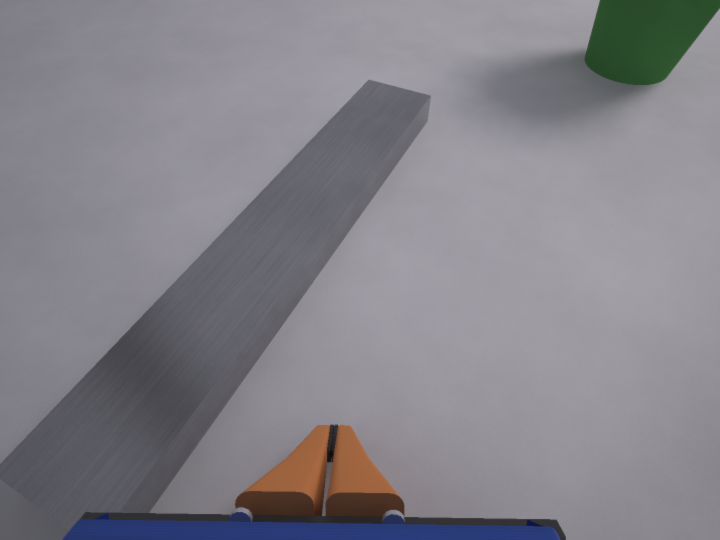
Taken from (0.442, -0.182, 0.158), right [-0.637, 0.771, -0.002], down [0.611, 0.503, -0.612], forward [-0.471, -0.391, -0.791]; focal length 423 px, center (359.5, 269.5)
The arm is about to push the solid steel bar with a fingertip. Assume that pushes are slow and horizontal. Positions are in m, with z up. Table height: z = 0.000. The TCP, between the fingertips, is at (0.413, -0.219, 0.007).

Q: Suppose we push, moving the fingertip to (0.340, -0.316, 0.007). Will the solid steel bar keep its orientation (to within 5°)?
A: Yes.

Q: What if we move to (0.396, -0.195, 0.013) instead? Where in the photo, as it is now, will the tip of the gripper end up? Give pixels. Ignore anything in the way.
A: (417, 430)

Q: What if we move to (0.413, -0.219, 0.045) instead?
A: (324, 386)

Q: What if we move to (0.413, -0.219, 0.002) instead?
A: (334, 434)

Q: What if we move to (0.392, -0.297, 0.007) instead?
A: (233, 278)
